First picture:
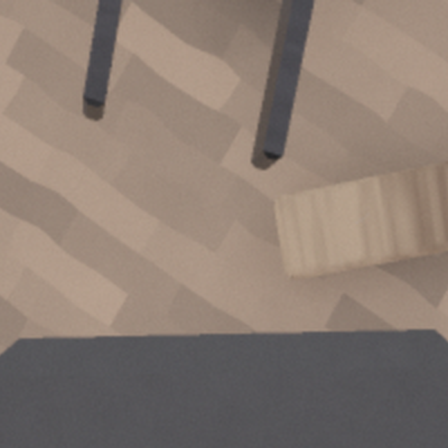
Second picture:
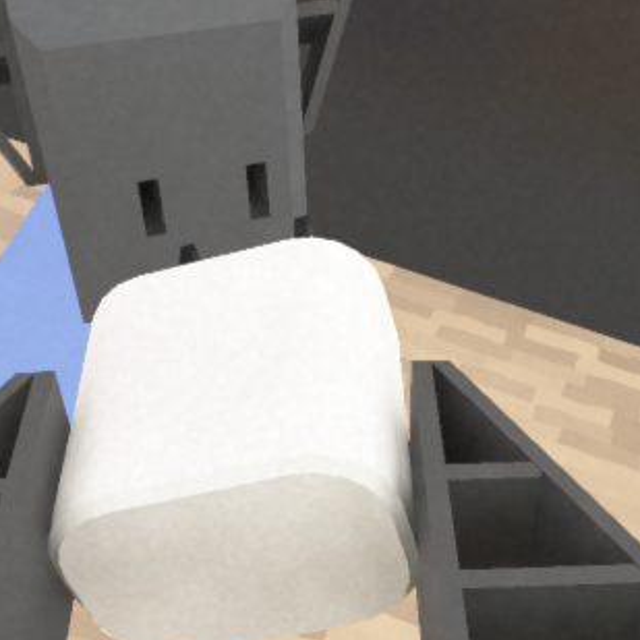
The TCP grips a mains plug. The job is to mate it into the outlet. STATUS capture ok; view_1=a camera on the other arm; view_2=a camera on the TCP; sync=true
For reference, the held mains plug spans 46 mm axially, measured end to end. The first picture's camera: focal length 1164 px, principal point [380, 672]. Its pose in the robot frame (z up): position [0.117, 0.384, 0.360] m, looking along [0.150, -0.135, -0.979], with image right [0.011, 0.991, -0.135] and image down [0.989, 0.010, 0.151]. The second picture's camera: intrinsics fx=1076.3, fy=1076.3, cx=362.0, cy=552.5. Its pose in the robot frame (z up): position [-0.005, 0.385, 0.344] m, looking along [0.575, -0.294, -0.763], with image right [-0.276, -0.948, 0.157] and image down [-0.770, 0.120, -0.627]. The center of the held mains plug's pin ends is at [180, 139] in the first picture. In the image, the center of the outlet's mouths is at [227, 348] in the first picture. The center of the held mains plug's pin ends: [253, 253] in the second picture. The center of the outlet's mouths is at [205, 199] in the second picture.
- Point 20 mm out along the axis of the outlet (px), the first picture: [213, 64]
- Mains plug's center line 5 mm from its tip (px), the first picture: [194, 66]
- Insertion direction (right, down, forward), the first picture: [0.02, 0.97, 0.23]
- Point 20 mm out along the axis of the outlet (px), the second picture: [242, 296]
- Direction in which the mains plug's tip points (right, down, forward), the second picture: [-0.04, -0.75, 0.66]
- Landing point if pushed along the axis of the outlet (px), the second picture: [225, 185]
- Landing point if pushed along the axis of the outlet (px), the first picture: [192, 348]

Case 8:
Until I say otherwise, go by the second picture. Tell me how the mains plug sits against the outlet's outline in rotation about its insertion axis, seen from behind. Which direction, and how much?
Counterclockwise, 14 degrees

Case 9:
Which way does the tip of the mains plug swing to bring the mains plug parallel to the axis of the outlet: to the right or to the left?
Left

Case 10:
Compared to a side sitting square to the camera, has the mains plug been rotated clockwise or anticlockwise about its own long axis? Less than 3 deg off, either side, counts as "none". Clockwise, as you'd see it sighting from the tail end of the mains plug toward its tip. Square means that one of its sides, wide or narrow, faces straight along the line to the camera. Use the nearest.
Anticlockwise

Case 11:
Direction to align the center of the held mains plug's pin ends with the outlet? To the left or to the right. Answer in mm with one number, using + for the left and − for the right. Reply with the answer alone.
2.8

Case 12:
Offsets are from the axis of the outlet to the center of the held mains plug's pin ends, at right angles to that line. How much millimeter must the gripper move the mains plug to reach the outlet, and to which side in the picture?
2.8 mm to the left

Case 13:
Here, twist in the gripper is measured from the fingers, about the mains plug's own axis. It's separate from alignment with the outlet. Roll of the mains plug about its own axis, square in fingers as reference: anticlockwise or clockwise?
Anticlockwise

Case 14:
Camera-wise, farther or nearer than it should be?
Nearer
